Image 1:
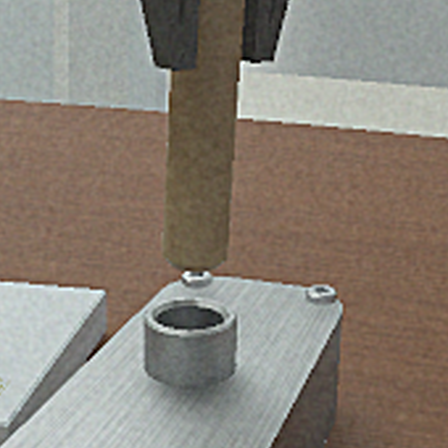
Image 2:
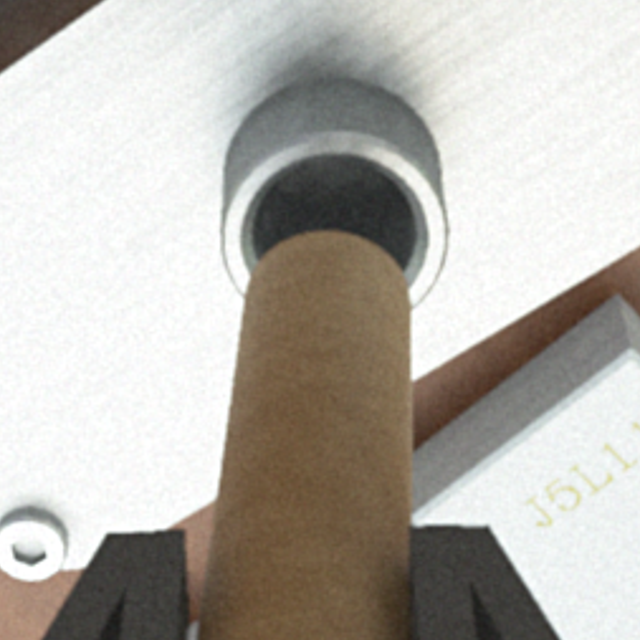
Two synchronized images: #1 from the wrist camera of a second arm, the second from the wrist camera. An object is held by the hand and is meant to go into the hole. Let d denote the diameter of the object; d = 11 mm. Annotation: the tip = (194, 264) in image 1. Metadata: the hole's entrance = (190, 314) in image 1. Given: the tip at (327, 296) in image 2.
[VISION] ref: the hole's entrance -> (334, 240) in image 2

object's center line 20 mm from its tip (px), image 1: (200, 146)
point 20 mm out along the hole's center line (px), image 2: (340, 387)
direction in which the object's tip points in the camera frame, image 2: [0.06, -0.57, 0.82]
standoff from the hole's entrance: 9 mm
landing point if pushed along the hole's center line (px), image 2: (325, 235)
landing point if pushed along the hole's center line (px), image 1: (194, 314)
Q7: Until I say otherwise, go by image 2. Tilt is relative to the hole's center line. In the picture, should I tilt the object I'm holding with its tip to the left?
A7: Yes
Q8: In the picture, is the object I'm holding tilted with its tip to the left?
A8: No
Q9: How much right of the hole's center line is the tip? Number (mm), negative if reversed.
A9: -1
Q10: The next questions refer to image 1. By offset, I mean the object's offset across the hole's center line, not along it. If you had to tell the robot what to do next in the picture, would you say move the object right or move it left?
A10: I'd say move it left.
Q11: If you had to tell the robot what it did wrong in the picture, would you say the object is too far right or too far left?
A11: I'd say it's too far right.
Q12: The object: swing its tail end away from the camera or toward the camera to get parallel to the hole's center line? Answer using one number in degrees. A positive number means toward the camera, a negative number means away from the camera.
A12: 2
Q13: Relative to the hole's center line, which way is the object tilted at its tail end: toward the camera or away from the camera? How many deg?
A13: away, 2 degrees
